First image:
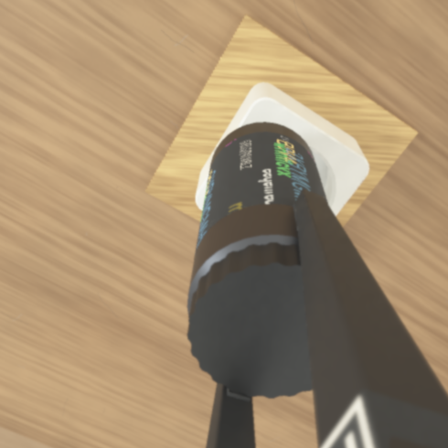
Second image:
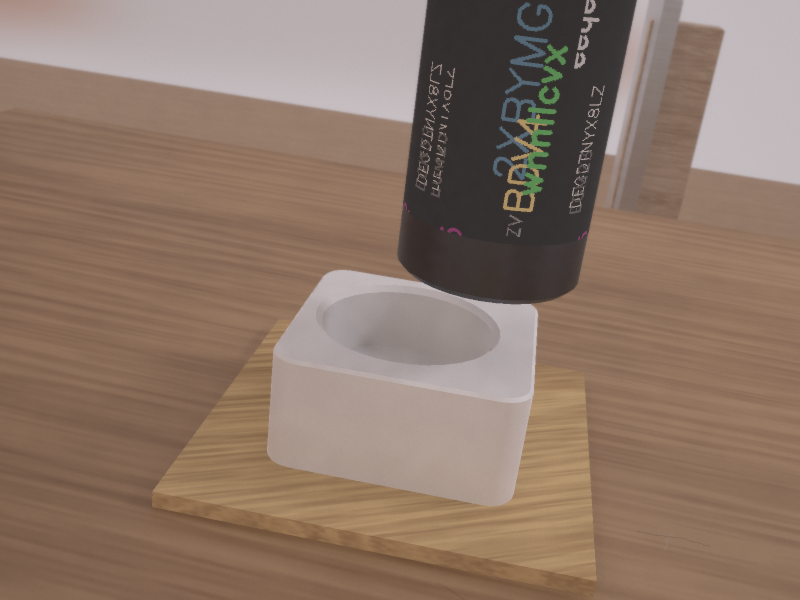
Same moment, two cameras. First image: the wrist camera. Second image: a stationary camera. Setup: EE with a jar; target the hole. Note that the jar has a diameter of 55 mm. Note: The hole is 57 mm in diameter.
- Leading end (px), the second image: x=486, y=269
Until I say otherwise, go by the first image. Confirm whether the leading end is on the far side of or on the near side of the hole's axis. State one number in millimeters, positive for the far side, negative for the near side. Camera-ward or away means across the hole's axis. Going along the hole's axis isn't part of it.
-23.3
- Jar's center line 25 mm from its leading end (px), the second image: x=499, y=190
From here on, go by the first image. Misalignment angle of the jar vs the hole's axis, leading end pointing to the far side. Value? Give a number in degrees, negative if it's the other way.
0
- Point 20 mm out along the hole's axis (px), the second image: x=415, y=264
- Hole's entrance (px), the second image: x=408, y=321
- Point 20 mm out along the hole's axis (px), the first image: x=286, y=205
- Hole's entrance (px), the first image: x=283, y=191
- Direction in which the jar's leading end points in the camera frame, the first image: [-0.02, -0.51, 0.86]
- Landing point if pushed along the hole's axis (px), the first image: x=261, y=155
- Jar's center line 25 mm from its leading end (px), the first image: x=264, y=192
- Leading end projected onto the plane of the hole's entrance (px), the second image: x=473, y=348
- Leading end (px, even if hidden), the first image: x=262, y=172
